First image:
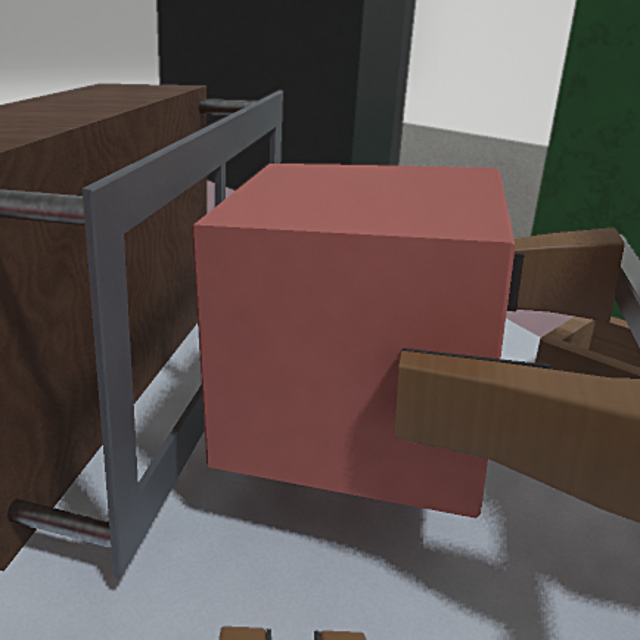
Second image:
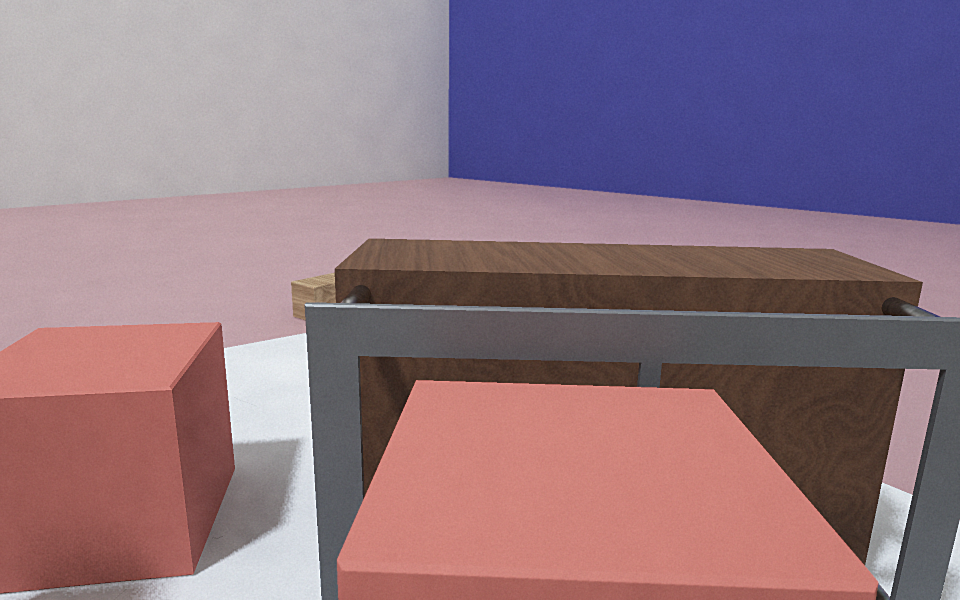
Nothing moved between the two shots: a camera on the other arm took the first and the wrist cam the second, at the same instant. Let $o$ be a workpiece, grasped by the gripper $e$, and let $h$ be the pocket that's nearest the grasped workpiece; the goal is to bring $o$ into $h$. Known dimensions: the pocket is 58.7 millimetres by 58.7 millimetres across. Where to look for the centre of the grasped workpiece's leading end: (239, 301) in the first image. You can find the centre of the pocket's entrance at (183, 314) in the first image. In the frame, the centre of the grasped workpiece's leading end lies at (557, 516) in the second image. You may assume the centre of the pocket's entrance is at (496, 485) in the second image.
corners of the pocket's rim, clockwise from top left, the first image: (123, 234), (220, 165), (220, 364), (139, 494)
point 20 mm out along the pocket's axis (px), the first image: (266, 326)
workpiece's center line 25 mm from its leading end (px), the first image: (340, 311)
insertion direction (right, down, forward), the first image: [-0.95, -0.11, 0.30]
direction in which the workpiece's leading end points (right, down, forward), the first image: [-0.94, -0.08, 0.34]
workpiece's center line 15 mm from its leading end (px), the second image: (562, 562)
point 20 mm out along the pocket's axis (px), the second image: (496, 543)
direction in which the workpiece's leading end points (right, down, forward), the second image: [0.04, -0.21, 0.98]
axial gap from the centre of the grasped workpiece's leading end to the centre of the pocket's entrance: 10.0 mm
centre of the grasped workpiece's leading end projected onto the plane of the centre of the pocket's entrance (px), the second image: (553, 489)
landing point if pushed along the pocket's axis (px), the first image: (201, 296)
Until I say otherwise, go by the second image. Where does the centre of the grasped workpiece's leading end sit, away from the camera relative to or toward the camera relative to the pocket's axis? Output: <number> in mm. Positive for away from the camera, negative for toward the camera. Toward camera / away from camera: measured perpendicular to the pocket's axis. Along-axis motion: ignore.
1.9
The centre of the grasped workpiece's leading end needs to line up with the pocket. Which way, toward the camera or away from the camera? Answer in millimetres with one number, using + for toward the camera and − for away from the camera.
1.9
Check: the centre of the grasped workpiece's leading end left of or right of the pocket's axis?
right
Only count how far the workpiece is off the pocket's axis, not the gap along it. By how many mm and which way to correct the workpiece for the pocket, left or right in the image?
12.4 mm left
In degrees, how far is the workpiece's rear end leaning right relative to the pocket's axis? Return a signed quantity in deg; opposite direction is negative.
-1.3
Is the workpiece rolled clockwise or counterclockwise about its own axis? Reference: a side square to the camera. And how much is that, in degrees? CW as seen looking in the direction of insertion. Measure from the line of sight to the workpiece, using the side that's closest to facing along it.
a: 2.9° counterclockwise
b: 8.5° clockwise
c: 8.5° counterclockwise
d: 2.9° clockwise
b
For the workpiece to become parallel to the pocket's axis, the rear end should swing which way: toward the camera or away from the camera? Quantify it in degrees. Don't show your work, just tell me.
away, 2.9°
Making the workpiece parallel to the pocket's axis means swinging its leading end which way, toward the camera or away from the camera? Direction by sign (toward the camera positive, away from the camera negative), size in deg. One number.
2.9
